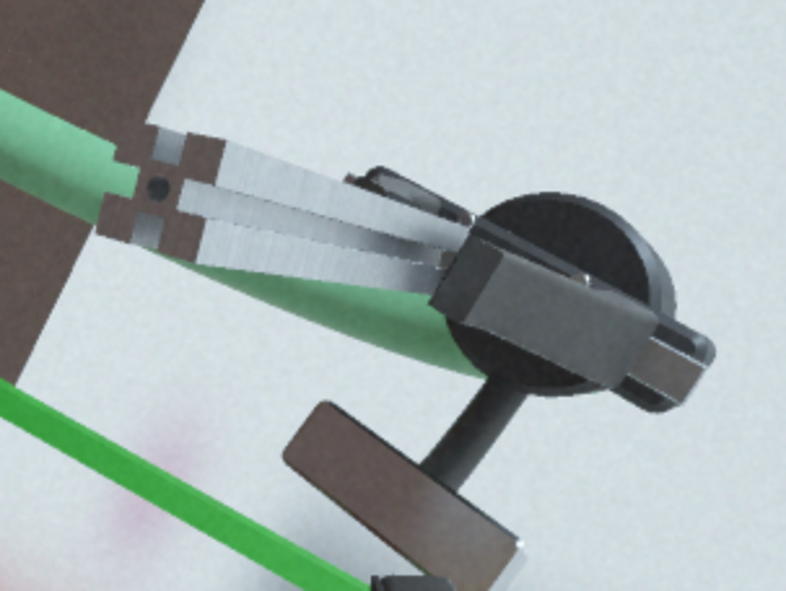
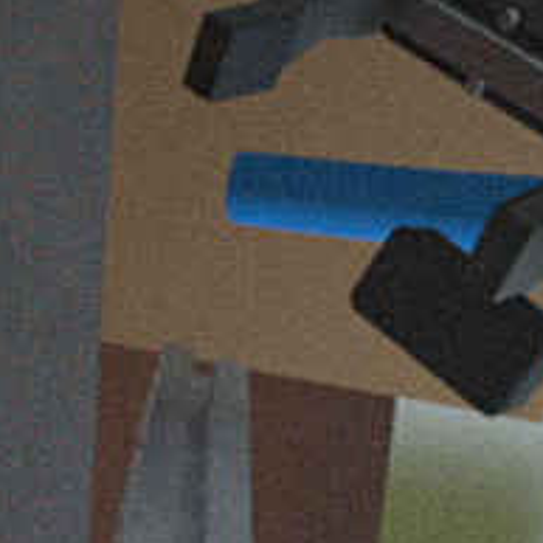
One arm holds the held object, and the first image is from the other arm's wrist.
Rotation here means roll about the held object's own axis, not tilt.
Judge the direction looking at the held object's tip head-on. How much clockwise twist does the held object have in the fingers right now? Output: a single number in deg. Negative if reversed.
-16
